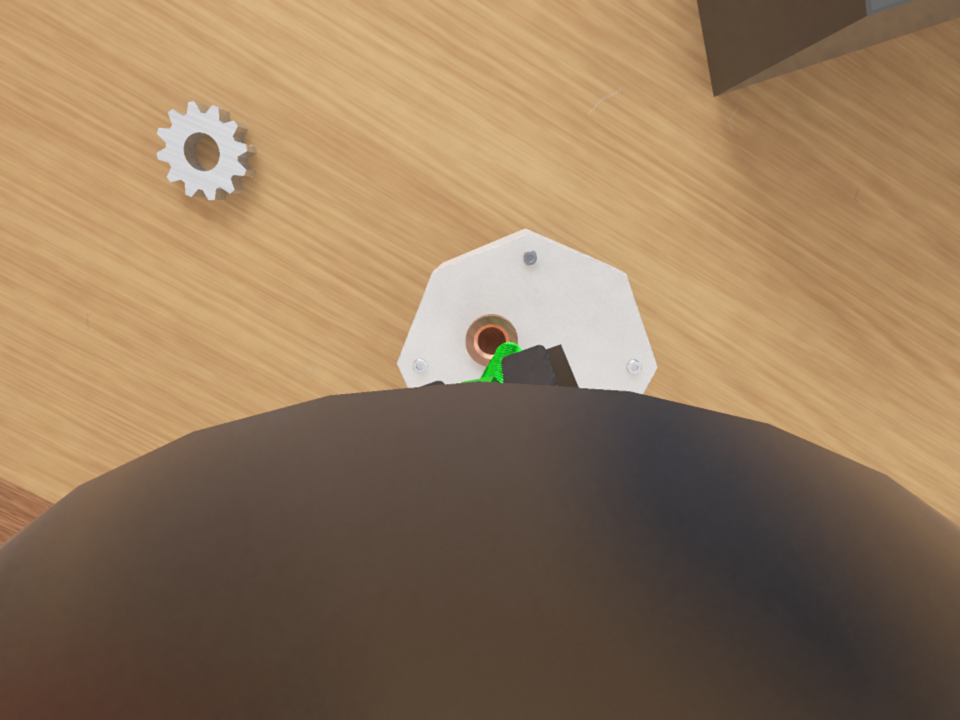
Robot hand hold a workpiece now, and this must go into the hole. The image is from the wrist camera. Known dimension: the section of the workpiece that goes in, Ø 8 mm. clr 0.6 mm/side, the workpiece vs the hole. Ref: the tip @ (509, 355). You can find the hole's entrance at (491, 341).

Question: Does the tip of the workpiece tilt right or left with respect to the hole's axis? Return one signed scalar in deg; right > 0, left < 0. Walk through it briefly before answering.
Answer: Tip at (509, 355)
10 mm back along its center line: (503, 368)
If it were straight, that would be at (510, 366)
The difference has a component of 6.8 px left
At about 3.98 px/mm, that's 6.8 / 3.98 = 1.7 mm
Its tail end leans asin(1.7 / 10) = 10° that way, so its tip points right
=> 10
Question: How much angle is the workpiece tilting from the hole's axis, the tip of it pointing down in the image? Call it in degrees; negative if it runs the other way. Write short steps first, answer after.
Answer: Tip at (509, 355)
10 mm back along its center line: (503, 368)
If it were straight, that would be at (510, 366)
The difference has a component of 2.4 px down in the image
At about 3.81 px/mm, that's 2.4 / 3.81 = 0.6 mm
Its tail end leans asin(0.6 / 10) = 3° that way, so its tip points up in the image
=> -3
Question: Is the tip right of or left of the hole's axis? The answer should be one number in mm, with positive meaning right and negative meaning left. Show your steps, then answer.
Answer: Tip at (509, 355), hole at (491, 341)
Gap along the axis ≈ 25.4 mm
Pushed straight in, it lands at (508, 334)
Its miss has a component of 17.1 px right
Scale that way ≈ 3.17 px/mm
Offset = 17.1 / 3.17 = 5.4 mm
=> 5.4
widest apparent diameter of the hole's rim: 29 px
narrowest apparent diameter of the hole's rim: 28 px
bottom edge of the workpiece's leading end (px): (509, 369)
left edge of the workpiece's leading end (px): (496, 354)
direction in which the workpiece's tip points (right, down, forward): [0.21, -0.32, 0.92]
